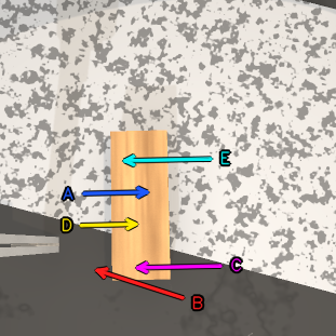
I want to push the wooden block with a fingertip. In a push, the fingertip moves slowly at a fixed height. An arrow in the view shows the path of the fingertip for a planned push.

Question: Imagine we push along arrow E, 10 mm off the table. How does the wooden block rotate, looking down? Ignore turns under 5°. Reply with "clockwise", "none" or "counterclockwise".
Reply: counterclockwise
